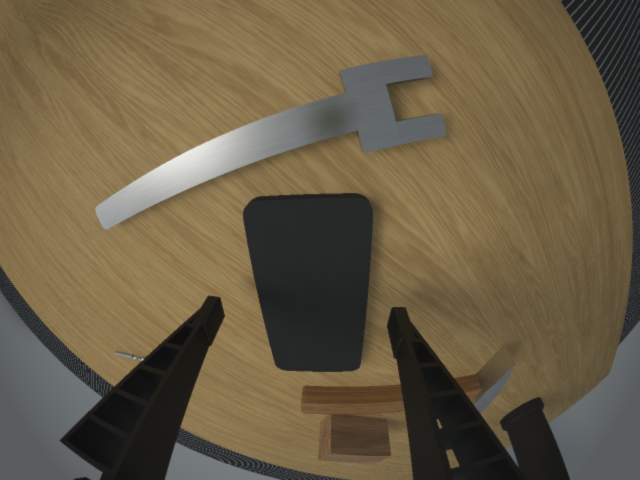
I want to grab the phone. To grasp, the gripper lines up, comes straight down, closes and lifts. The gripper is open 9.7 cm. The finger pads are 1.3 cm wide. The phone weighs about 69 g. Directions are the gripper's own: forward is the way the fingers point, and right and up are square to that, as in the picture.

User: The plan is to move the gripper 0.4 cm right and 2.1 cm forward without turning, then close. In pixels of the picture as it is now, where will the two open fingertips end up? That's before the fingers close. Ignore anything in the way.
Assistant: [239, 287] and [388, 295]

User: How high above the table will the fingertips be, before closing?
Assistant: 0.5 cm

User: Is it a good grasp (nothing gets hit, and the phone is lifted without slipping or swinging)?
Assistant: Yes.
